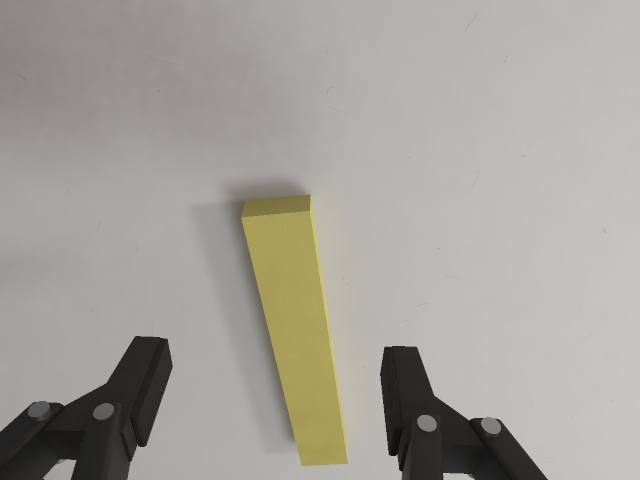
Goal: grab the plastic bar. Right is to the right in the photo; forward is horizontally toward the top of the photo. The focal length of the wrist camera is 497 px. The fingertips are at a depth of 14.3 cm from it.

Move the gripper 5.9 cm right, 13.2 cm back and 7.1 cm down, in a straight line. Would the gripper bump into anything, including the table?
Yes.
